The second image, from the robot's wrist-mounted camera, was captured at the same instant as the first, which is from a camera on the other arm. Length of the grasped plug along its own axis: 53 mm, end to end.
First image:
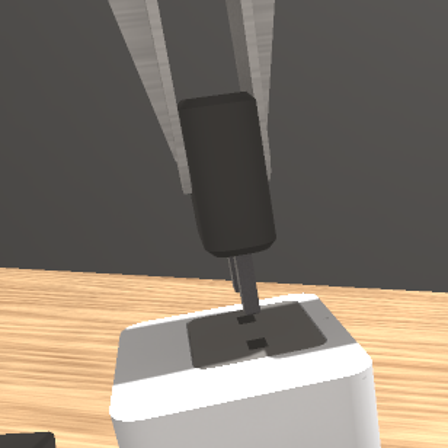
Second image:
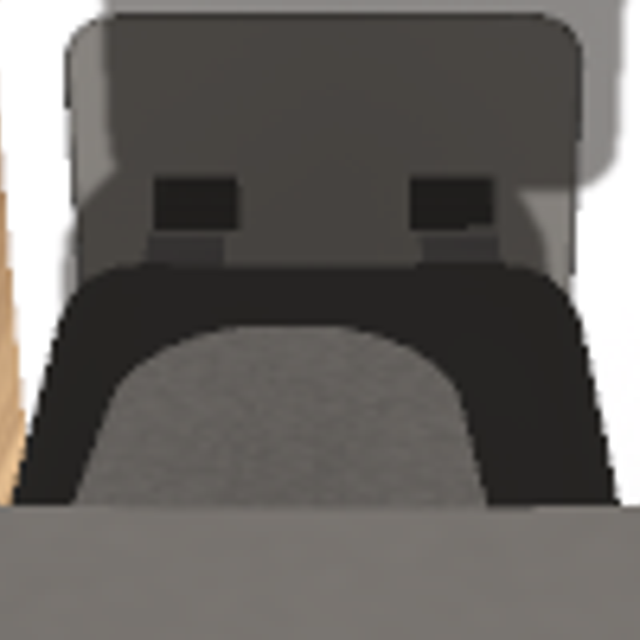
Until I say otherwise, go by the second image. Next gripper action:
It's lined up and straight, so slide it straight in.

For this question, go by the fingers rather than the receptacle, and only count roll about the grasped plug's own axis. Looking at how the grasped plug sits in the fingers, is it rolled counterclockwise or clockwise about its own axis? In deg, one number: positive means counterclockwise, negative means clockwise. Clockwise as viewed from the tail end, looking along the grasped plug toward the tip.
0.0

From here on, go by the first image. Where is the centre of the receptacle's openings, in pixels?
(251, 330)

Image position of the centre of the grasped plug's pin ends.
(246, 300)

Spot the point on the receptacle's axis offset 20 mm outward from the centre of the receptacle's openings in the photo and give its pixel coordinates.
(239, 261)

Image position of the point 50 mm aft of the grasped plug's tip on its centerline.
(213, 107)

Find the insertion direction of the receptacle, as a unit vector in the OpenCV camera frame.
[0.12, 0.92, 0.37]

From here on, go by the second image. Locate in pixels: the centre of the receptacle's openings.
(324, 203)

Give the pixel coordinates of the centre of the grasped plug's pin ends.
(323, 253)

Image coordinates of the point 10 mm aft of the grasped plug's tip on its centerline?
(321, 314)

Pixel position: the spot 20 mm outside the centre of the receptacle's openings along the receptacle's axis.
(321, 321)

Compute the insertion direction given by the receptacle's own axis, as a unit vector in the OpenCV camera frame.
[0.01, -0.29, 0.96]

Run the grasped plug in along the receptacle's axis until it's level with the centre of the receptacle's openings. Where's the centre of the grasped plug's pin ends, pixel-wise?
(324, 203)

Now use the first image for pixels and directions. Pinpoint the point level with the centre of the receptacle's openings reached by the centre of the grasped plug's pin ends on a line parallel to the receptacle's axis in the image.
(251, 330)

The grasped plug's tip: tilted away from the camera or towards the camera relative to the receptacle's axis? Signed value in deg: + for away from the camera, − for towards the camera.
0.0
